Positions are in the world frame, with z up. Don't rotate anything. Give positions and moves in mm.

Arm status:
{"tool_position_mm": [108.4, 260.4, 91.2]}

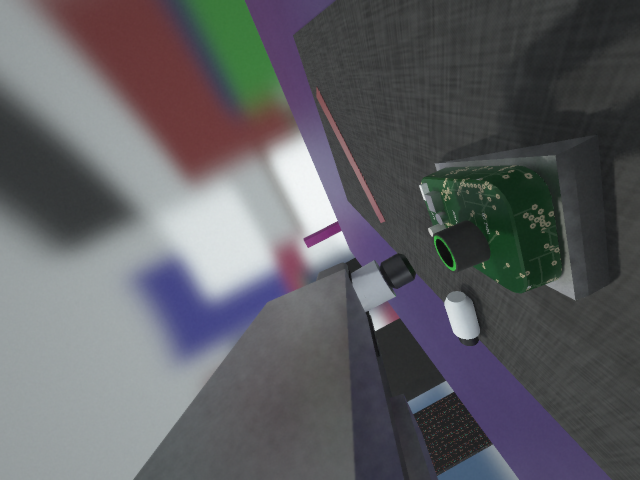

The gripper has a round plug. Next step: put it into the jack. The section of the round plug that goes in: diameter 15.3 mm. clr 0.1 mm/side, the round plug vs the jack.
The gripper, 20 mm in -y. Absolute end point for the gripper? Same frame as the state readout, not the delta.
[108.4, 240.4, 91.2]
